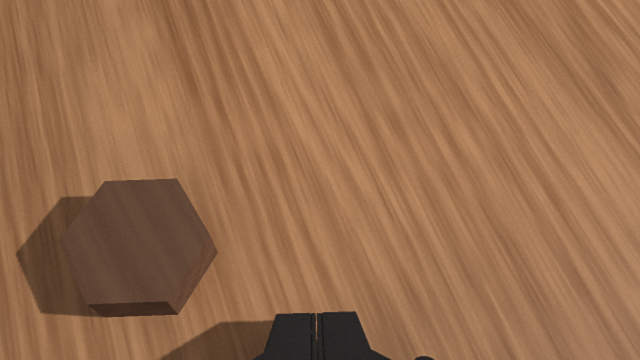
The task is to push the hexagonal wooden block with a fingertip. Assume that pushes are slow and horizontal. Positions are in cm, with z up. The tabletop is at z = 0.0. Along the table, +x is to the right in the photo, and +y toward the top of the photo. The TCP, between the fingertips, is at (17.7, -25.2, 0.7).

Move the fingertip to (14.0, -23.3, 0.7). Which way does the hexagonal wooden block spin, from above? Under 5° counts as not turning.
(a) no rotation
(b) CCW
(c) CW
a
